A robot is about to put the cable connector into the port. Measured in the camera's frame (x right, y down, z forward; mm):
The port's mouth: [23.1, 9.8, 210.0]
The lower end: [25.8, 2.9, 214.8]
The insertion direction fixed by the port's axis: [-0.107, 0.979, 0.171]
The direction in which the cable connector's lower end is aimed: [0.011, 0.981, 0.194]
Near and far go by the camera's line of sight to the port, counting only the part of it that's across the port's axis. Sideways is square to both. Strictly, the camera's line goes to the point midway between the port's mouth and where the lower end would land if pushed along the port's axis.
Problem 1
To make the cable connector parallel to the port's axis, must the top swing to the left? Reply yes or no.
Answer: no
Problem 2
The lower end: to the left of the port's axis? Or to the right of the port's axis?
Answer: right
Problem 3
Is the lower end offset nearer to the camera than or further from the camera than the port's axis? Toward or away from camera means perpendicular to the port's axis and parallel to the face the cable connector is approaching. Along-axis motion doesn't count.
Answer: further
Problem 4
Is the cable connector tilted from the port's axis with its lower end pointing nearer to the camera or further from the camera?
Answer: further
